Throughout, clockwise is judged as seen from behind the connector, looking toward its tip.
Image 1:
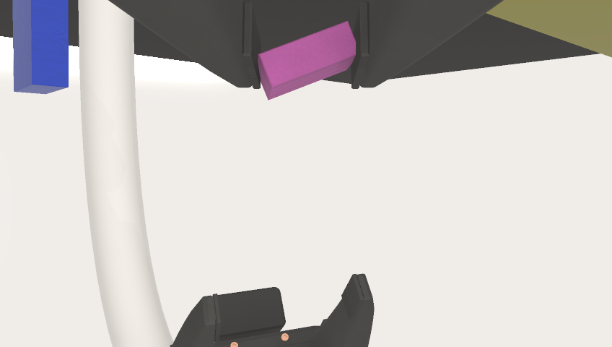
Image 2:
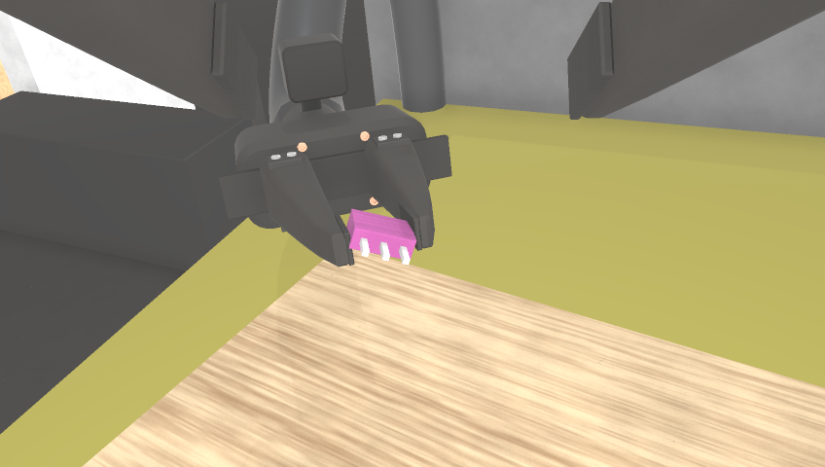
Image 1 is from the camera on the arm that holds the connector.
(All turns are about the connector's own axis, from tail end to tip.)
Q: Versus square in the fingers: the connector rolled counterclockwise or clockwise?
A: counterclockwise

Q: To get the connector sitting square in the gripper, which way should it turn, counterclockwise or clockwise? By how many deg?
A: 22 degrees clockwise
